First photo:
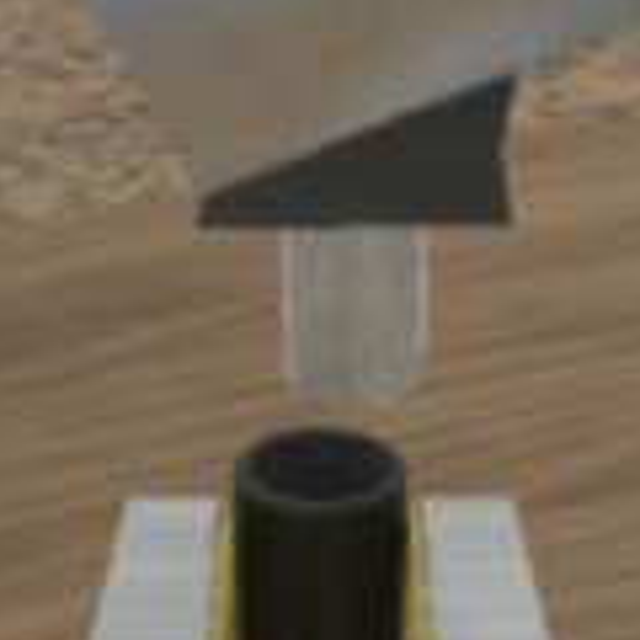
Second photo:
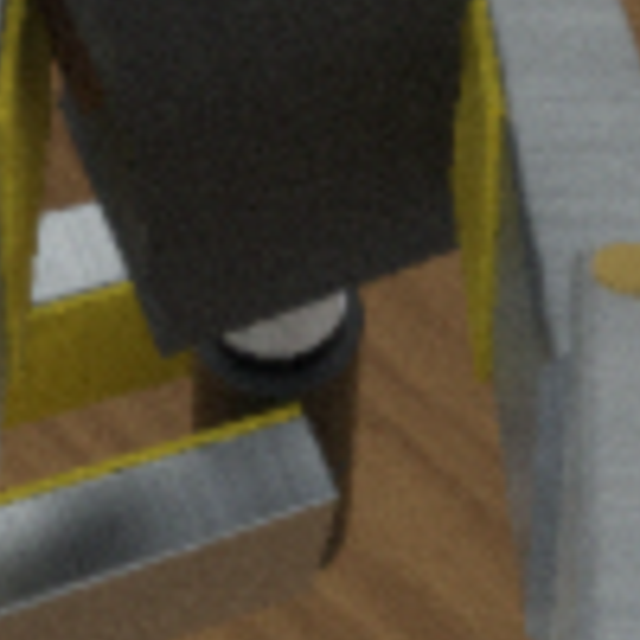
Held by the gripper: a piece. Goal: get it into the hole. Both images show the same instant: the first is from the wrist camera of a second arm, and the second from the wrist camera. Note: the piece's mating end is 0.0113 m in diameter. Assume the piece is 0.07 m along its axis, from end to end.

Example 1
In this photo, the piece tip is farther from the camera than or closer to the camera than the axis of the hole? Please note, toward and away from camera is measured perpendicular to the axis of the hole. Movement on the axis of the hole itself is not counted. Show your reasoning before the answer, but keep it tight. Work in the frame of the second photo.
The second photo: leading end at (276, 295), hole at (276, 313)
The first photo: leading end at (355, 375), hole at (320, 466)
Let g be the gap along the axis, d the offset away from the second photo's camera, and s the offset to the right in the second photo
s ≈ 0.0 mm
In the second photo it looks 1.4 mm out along the axis: 0.46 g + 0.89 d = 1.4
In the first photo it looks 7.4 mm out along the axis: 0.87 g + 0.18 d + 0.45 s = 7.4
Solving: g = 9.2 mm, d = -3.2 mm
=> closer
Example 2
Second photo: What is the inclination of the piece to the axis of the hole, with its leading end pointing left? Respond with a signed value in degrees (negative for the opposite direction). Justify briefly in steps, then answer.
Leading end at (276, 295)
30 mm back along its center line: (254, 100)
If it were straight, that would be at (278, 98)
The difference has a component of 23.6 px left
At about 14.1 px/mm, that's 23.6 / 14.1 = 1.7 mm
Its tail end leans asin(1.7 / 30) = 3° that way, so its leading end points right
=> -3
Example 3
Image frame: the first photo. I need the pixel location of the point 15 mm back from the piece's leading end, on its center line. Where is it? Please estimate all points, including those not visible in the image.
(353, 209)
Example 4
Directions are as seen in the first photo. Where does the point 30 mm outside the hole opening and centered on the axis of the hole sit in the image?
(320, 130)
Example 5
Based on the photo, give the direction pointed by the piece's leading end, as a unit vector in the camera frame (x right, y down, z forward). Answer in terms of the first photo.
[0.01, 0.82, 0.58]
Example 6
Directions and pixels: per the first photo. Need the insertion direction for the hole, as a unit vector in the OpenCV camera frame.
[0.00, 0.85, 0.53]
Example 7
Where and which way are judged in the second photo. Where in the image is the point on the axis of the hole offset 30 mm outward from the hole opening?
(278, 127)
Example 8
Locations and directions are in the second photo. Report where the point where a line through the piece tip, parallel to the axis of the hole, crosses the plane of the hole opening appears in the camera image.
(275, 346)
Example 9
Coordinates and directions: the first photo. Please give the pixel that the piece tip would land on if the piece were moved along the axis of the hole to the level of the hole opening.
(354, 473)
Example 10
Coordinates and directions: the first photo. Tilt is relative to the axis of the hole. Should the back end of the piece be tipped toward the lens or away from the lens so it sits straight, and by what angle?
Away from the lens, 3°
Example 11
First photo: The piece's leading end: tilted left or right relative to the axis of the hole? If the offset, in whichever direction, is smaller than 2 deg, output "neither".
neither
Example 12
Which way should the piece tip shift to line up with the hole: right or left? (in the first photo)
left
